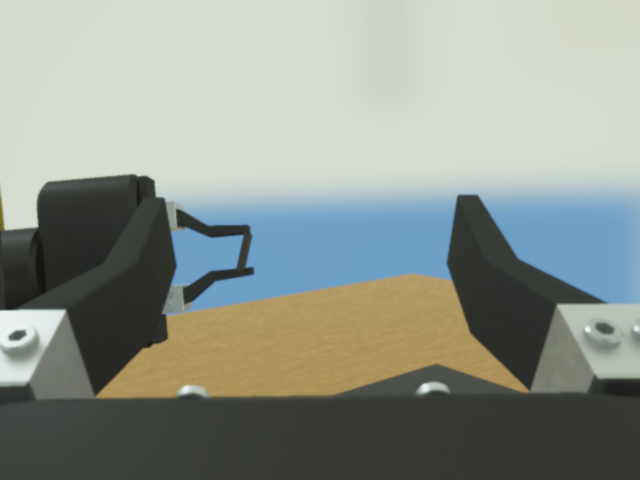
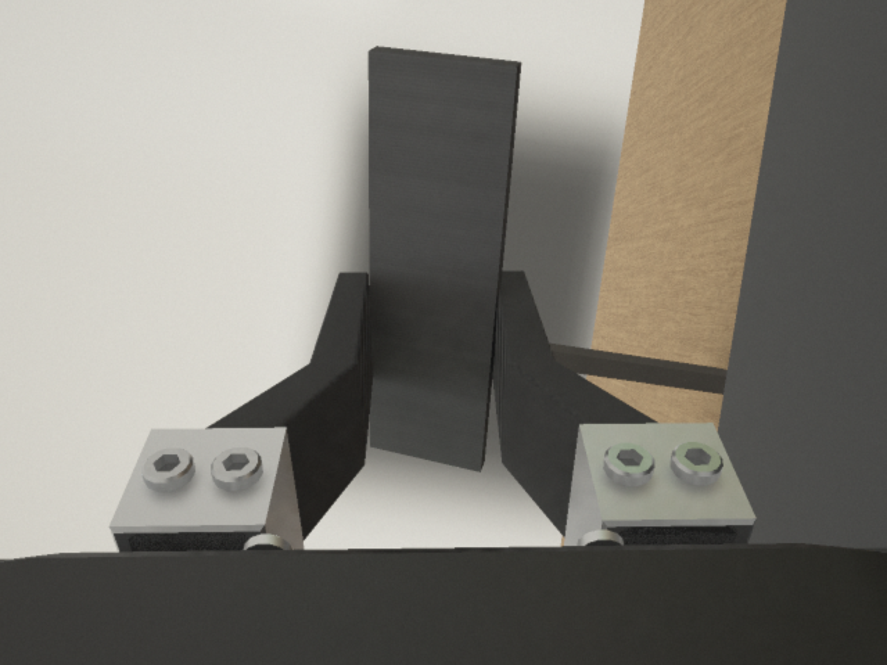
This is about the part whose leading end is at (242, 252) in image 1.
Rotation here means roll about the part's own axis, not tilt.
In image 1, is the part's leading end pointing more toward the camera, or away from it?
Toward
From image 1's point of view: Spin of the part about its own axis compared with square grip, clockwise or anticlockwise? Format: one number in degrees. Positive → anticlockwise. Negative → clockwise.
-17
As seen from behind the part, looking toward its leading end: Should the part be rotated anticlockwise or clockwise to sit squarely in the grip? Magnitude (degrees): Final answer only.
Clockwise, 17°
